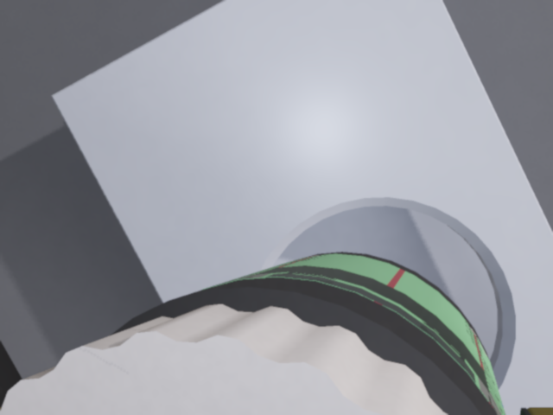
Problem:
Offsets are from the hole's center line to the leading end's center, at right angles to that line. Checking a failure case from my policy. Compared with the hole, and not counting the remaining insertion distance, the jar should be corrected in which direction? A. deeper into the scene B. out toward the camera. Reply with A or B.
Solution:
B

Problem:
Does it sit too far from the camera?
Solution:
Yes.

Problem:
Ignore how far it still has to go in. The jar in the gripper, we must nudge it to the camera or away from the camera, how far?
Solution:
To the camera, 3 mm.

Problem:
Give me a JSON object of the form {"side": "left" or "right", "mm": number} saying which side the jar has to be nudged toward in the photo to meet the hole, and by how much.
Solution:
{"side": "right", "mm": 9}

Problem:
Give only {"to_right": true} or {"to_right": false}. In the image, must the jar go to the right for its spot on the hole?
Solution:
{"to_right": true}

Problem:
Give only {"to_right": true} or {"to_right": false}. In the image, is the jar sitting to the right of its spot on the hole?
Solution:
{"to_right": false}

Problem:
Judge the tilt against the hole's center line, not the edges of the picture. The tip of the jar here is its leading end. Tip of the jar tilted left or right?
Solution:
Right

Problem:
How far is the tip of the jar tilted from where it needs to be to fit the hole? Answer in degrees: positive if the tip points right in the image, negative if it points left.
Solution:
+11°

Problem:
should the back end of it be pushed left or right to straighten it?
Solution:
right

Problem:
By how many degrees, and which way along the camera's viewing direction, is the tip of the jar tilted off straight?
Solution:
10° away from the camera
